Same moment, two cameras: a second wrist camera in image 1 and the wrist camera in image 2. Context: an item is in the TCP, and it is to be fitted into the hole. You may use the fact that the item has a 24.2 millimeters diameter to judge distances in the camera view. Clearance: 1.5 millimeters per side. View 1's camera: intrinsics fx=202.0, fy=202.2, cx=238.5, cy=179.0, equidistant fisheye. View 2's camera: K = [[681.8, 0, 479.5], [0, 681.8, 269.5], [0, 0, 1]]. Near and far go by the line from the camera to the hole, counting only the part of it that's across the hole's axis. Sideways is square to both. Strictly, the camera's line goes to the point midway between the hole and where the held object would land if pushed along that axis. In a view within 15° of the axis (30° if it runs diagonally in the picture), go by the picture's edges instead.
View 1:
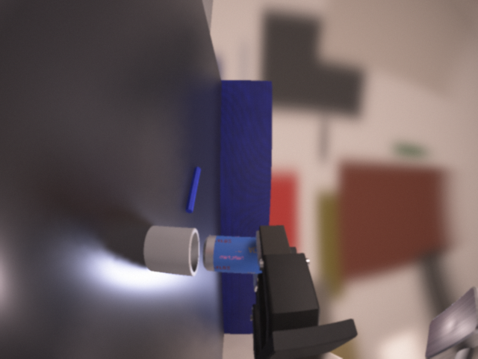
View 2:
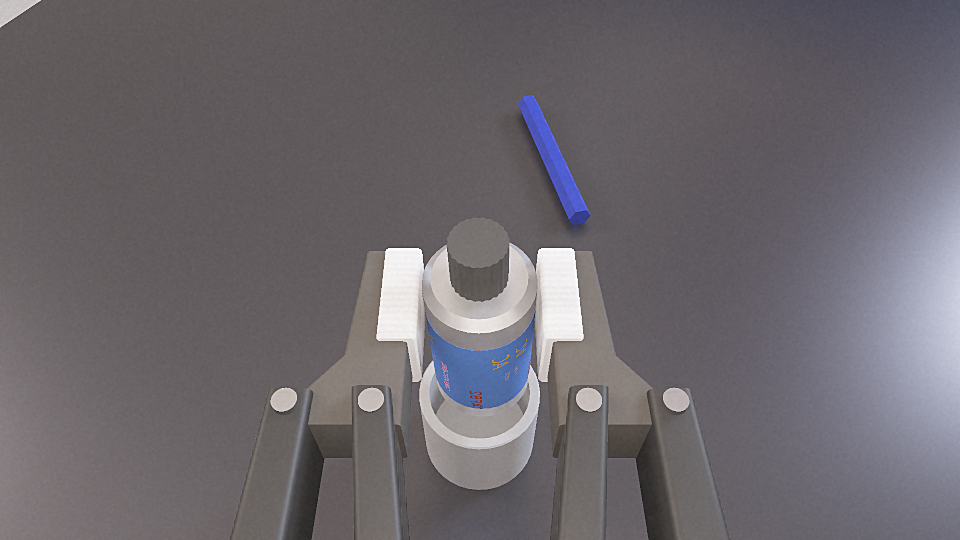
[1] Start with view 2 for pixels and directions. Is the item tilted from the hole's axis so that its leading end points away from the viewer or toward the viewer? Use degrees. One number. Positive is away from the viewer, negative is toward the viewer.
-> 3
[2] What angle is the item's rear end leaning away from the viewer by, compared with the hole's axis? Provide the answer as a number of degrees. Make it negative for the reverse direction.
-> -3
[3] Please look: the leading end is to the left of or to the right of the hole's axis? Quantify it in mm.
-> right, 0.8 mm
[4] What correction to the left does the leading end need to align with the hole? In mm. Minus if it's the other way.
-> 0.8
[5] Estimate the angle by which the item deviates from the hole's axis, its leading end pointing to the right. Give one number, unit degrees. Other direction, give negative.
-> 1
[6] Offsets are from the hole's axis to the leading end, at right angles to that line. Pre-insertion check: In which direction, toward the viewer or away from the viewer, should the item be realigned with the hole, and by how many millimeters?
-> Toward the viewer, 0.7 mm
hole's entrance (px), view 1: (195, 252)
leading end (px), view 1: (206, 252)
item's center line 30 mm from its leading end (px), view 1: (251, 255)
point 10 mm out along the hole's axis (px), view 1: (209, 253)
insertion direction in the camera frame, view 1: [-1.00, -0.01, -0.01]
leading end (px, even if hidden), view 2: (482, 375)
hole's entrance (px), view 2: (479, 391)
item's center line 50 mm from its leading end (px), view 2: (479, 269)
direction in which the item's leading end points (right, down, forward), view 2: [0.02, 0.56, 0.83]
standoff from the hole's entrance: 7.3 mm
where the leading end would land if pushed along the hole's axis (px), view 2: (482, 388)
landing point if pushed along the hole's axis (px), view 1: (195, 252)
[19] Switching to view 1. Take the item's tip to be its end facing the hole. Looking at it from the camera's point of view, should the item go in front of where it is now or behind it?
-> front
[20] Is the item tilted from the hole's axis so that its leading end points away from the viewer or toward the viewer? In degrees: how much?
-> away, 3°
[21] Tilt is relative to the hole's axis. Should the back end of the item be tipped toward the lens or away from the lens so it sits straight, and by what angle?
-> Away from the lens, 3°
